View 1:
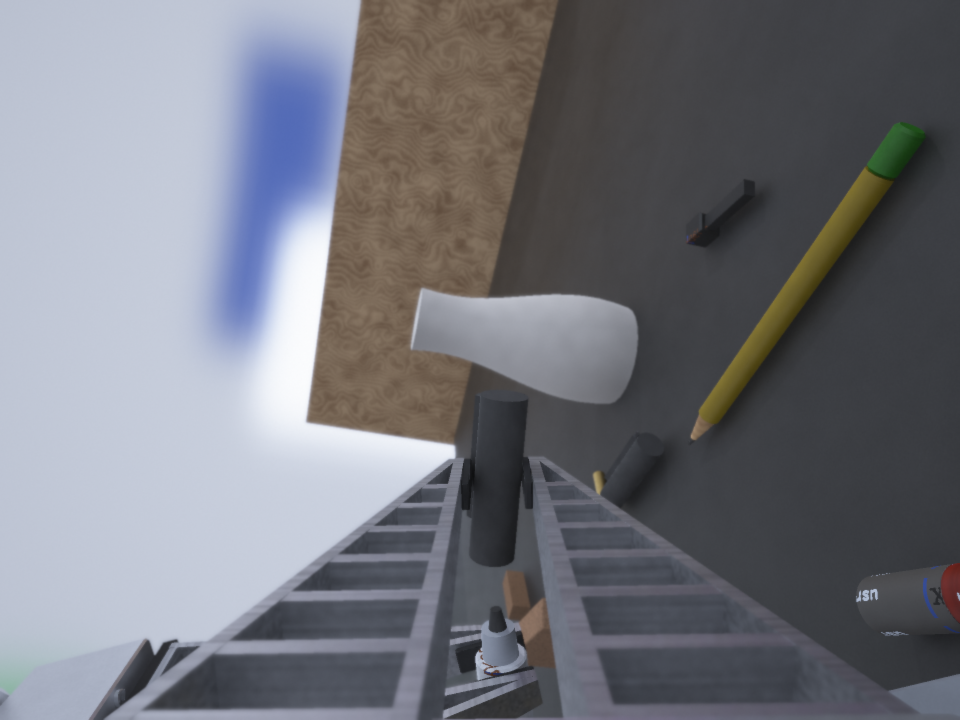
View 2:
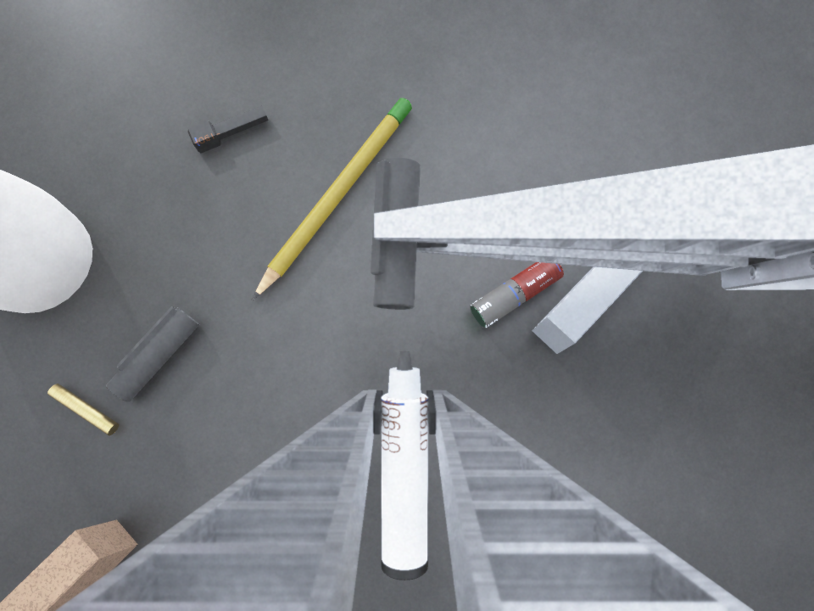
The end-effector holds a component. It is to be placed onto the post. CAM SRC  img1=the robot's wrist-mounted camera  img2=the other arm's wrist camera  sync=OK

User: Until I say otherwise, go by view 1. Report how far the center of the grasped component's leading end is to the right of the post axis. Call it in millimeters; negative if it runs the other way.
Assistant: 0.5
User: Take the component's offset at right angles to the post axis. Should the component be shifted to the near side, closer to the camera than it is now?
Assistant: Yes
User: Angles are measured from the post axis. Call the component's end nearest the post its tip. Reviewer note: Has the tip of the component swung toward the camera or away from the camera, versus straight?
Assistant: The tip has swung 2° away from the camera.
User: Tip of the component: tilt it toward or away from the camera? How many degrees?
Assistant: Toward, 2°
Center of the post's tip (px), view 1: [495, 608]
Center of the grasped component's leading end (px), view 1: [491, 556]
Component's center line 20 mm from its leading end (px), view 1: [496, 493]
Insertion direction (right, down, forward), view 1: [0.11, 0.98, 0.16]
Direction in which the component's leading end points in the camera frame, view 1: [-0.07, 0.98, 0.19]
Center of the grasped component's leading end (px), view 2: [393, 307]
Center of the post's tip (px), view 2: [404, 351]
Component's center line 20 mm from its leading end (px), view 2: [396, 249]
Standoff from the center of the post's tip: 15.0 mm
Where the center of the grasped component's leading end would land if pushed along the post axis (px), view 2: [393, 351]
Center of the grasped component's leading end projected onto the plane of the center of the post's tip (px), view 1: [496, 601]
